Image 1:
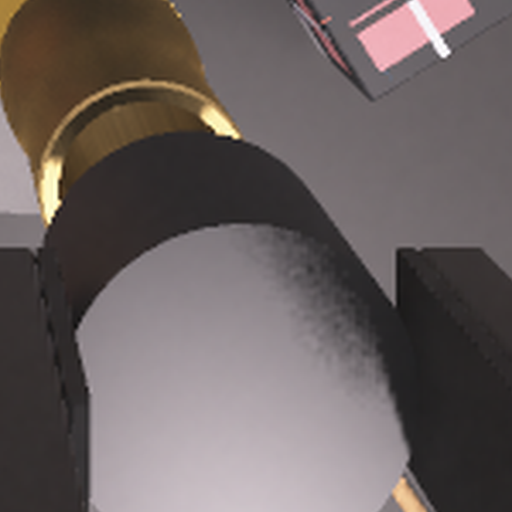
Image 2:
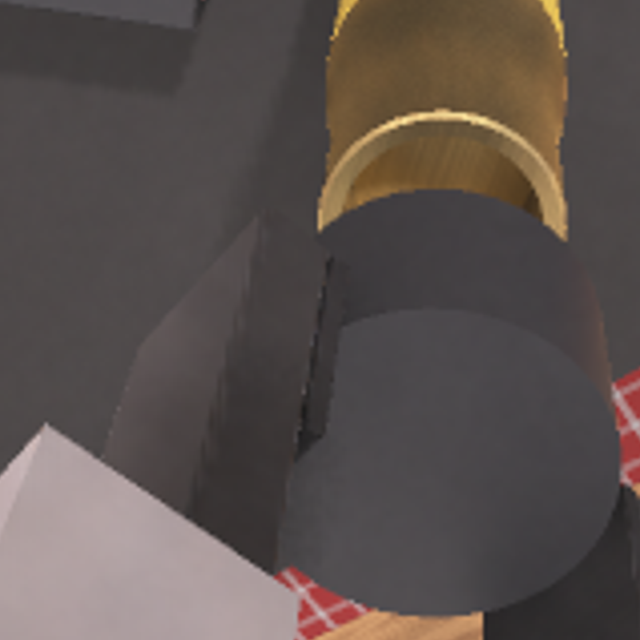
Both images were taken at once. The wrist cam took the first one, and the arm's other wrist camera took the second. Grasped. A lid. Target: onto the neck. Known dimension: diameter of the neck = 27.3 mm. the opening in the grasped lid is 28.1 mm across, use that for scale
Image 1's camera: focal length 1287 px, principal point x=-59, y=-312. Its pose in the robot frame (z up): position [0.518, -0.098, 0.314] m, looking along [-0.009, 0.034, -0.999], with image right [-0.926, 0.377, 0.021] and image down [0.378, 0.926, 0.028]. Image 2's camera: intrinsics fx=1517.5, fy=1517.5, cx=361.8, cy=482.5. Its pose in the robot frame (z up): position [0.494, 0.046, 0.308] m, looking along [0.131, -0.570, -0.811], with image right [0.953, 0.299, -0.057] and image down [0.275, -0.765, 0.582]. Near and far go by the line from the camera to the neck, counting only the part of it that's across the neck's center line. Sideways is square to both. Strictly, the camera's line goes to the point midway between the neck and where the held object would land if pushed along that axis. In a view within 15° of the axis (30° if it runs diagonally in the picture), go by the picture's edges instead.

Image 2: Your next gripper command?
It's lined up and straight, so guide it straight on.
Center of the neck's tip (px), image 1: x=147, y=189
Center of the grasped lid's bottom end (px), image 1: x=187, y=277
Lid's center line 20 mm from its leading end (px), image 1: x=233, y=384
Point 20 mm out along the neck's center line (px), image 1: x=181, y=266
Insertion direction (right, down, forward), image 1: [-0.02, -0.03, 1.00]
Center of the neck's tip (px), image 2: x=441, y=232
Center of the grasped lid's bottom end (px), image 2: x=435, y=339
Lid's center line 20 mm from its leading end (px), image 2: x=432, y=457
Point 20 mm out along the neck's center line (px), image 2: x=438, y=322
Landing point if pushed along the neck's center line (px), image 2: x=439, y=233
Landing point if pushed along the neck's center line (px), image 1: x=148, y=187
